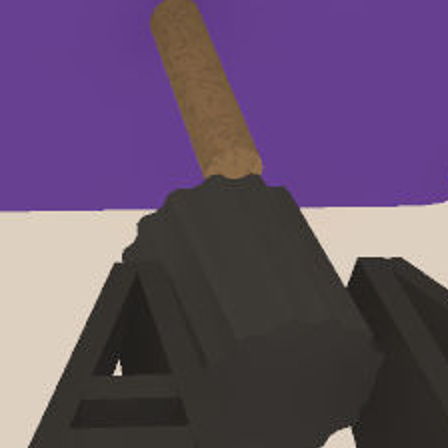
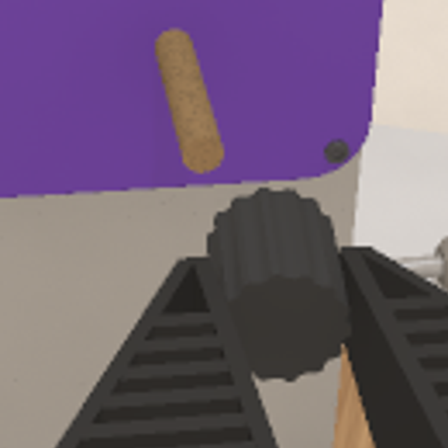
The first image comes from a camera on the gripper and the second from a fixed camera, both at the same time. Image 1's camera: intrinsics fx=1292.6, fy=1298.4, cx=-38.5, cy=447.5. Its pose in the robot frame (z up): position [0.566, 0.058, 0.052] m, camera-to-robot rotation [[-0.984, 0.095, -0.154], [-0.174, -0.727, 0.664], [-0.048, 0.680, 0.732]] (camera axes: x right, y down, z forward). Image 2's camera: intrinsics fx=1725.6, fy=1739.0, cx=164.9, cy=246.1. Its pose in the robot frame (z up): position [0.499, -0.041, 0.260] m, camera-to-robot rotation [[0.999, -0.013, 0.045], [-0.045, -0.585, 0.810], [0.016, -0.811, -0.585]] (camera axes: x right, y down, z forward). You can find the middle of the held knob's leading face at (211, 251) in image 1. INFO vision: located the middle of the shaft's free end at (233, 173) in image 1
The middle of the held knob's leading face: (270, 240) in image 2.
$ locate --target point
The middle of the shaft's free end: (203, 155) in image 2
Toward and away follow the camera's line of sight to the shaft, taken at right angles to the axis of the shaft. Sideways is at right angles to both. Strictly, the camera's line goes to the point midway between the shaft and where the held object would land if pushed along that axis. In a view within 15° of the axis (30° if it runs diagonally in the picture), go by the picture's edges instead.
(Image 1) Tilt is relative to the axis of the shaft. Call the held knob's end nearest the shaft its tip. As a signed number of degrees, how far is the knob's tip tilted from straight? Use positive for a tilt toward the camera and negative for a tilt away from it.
+2°
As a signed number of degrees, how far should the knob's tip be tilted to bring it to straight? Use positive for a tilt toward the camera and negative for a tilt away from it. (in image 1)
-2°
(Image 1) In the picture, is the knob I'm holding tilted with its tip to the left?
Yes
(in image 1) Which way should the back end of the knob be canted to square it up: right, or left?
It should be canted left.
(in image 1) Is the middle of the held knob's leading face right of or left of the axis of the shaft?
Left
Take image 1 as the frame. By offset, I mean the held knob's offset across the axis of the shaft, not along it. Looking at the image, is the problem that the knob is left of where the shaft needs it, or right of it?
It's left of it.
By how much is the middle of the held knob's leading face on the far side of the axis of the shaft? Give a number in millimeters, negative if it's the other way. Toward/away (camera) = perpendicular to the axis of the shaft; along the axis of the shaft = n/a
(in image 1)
-5.9
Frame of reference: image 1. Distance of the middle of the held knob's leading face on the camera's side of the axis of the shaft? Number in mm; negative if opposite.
5.9
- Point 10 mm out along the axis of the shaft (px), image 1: (257, 233)
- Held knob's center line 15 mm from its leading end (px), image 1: (266, 363)
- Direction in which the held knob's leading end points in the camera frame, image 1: [-0.18, -0.73, 0.66]
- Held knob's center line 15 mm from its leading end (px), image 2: (280, 309)
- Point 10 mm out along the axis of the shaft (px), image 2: (214, 195)
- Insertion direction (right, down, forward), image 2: [-0.13, -0.58, 0.80]
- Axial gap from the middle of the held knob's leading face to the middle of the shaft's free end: 16.6 mm
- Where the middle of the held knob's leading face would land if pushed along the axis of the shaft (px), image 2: (249, 171)
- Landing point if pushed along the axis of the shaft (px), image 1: (175, 146)
